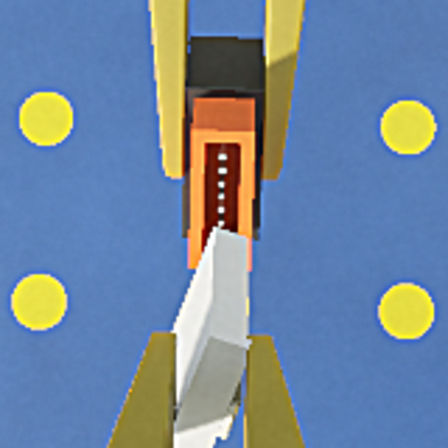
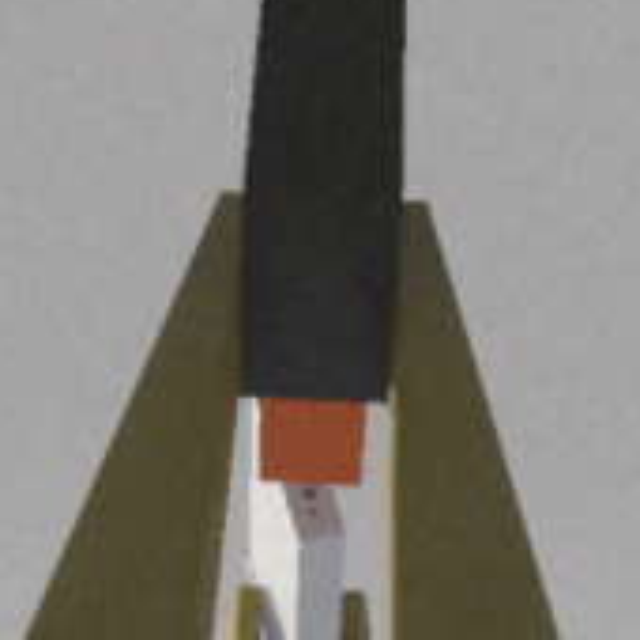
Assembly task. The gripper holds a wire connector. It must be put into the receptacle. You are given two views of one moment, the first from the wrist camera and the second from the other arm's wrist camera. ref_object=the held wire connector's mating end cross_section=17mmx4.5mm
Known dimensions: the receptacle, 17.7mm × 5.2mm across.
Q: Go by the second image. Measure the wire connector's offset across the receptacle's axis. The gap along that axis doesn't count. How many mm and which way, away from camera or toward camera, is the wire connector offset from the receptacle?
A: 4.3 mm away from the camera.
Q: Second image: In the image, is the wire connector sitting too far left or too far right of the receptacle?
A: Left
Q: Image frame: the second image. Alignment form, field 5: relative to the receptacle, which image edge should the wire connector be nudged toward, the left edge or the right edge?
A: Right edge
